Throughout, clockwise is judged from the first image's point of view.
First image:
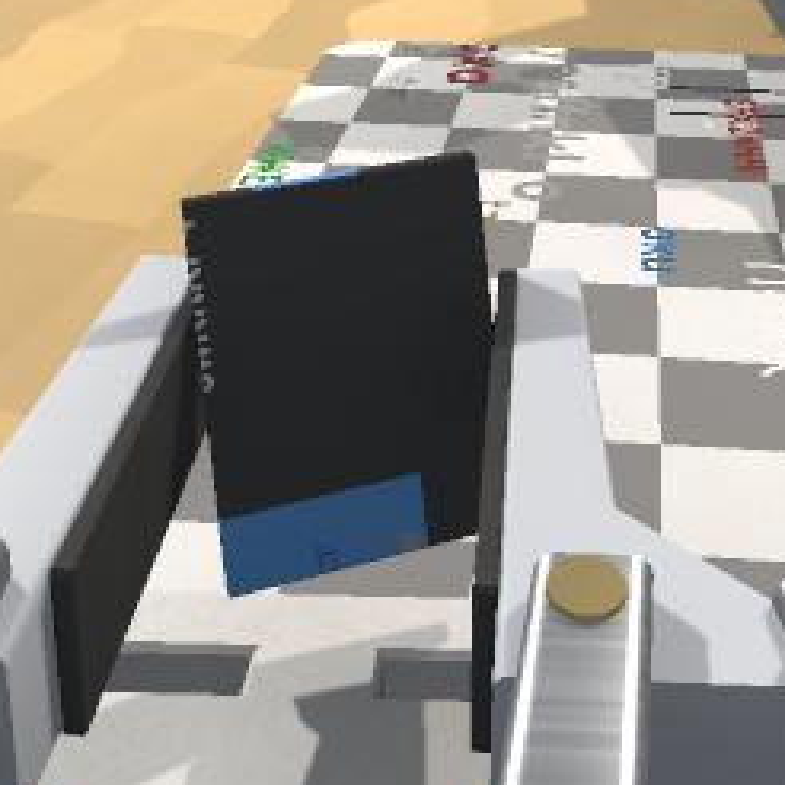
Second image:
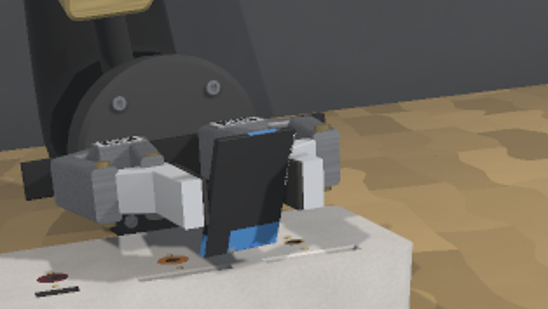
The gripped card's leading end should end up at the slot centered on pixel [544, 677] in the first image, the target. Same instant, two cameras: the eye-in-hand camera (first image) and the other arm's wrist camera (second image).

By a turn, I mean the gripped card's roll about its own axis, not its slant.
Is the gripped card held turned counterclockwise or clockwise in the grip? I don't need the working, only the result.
counterclockwise
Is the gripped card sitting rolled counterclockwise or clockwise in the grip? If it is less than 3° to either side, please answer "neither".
counterclockwise
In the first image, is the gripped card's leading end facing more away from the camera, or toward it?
away
